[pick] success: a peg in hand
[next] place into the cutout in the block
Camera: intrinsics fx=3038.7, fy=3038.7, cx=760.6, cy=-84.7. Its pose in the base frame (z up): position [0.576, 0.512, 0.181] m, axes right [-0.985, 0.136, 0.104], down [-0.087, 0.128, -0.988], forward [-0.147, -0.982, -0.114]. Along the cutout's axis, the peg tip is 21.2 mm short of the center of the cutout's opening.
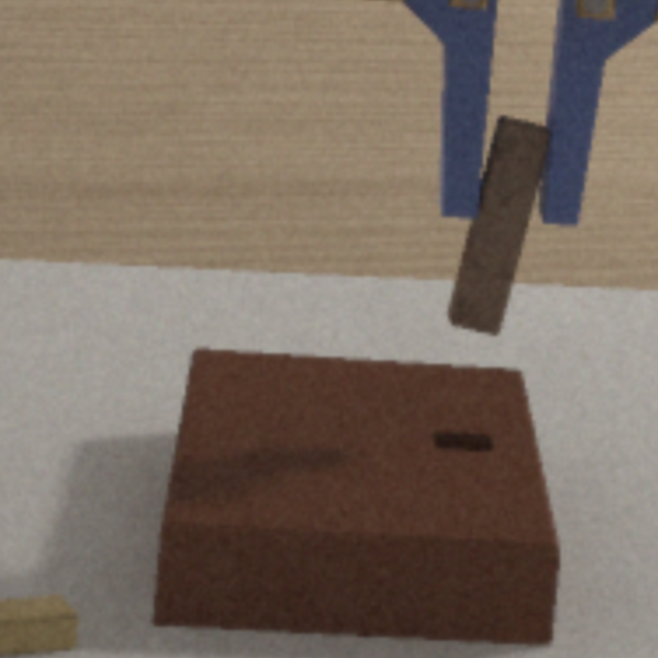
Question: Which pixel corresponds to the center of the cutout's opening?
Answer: (463,441)
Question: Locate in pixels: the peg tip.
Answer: (472,326)
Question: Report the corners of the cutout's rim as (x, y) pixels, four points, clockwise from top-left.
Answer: (432,430), (491,434), (494,452), (433,448)
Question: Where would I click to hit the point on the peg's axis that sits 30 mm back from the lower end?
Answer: (513,166)
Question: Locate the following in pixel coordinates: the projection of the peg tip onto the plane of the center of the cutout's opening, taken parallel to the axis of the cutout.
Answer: (461,439)
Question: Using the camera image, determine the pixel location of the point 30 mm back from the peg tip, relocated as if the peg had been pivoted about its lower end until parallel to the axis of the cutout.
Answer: (488,165)
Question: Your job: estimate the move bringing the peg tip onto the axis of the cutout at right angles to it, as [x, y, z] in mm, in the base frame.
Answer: [-0.2, 1.0, 0.0]
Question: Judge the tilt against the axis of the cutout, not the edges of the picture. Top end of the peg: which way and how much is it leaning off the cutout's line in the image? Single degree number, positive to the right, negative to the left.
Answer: 9°
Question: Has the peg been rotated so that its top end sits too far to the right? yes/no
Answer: yes
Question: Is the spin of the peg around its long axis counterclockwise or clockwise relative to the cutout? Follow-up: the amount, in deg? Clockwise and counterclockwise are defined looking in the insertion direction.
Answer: Hard to tell from this view: probably between 13 deg clockwise and 18 deg counterclockwise. A closer look or another angle would help.
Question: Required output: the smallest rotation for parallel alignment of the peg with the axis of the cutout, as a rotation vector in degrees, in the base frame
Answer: [-5, 9, 0]
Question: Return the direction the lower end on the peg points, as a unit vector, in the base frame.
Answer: [0.16, 0.08, -0.98]
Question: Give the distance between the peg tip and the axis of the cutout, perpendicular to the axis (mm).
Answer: 1 mm
